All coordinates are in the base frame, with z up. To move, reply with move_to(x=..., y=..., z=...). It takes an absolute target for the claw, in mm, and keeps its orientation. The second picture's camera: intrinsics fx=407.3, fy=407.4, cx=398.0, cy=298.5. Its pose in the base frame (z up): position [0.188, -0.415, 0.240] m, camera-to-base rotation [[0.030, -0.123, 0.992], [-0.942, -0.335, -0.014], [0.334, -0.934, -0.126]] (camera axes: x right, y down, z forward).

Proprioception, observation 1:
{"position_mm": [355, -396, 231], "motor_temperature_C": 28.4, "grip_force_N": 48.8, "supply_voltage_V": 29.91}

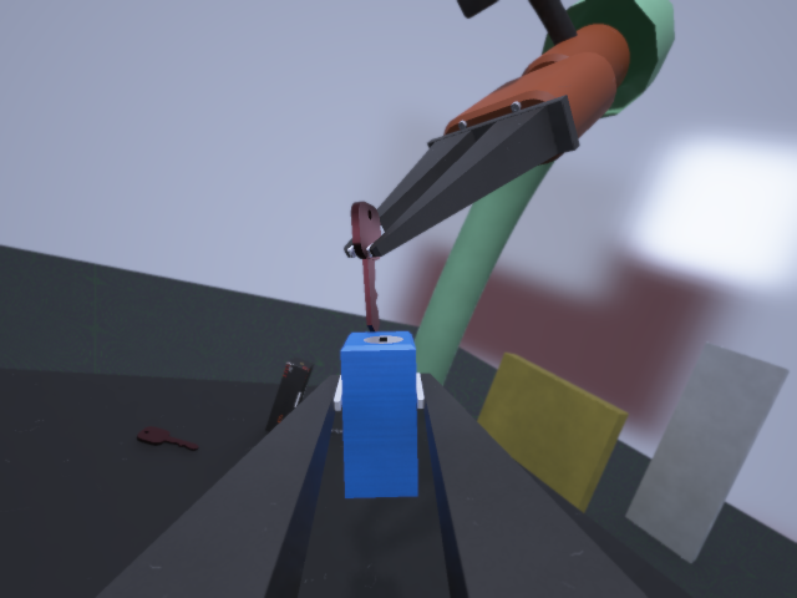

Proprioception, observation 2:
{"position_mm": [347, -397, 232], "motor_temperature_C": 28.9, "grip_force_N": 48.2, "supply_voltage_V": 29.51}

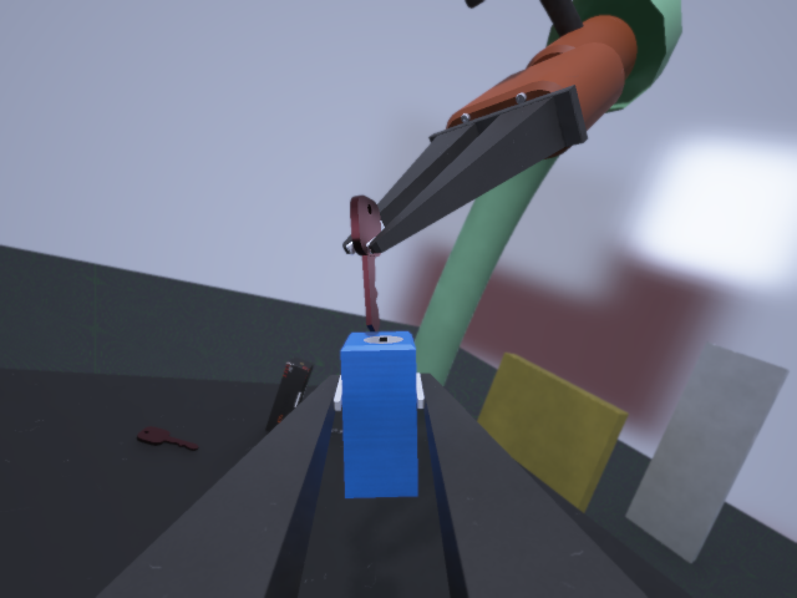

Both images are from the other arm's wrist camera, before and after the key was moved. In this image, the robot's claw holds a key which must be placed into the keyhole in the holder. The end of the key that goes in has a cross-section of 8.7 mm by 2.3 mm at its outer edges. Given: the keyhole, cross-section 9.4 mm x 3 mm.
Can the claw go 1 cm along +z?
move_to(x=347, y=-397, z=242)
